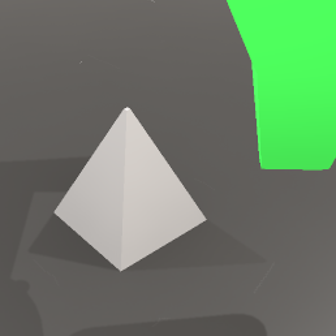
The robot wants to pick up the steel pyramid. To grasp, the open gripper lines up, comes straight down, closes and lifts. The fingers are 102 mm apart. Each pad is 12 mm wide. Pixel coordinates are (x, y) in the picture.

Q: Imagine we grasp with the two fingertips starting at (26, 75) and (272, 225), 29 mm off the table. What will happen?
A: It's held firmly, and lifts cleanly.
